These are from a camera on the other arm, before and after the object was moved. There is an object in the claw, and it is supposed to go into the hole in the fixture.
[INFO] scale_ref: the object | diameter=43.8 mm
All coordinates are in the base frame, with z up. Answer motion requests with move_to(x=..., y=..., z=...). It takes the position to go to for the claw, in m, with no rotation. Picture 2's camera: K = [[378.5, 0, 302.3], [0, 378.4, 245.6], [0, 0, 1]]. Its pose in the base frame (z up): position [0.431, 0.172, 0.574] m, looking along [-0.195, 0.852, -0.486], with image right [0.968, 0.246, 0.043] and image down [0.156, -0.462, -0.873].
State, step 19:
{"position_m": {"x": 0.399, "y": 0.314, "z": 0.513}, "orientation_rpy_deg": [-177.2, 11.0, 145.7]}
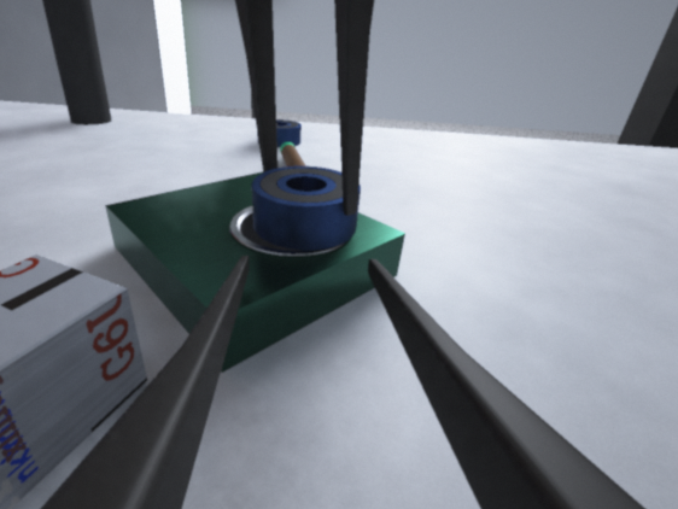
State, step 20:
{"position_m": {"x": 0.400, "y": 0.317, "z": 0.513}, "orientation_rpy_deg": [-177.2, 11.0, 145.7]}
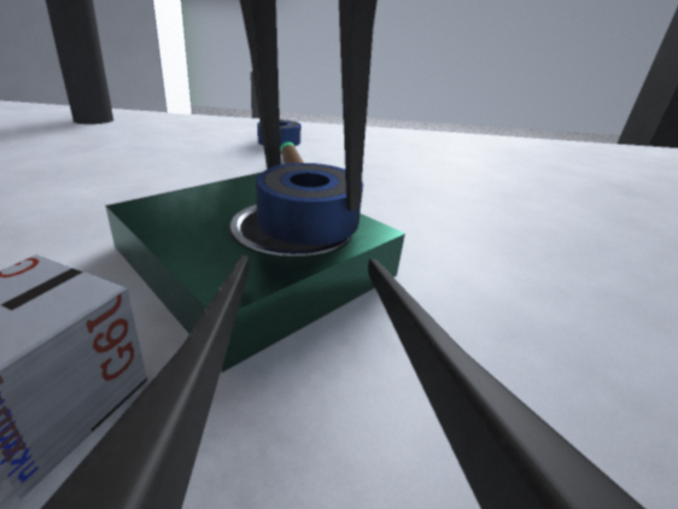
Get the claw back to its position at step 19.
move_to(x=0.399, y=0.314, z=0.513)
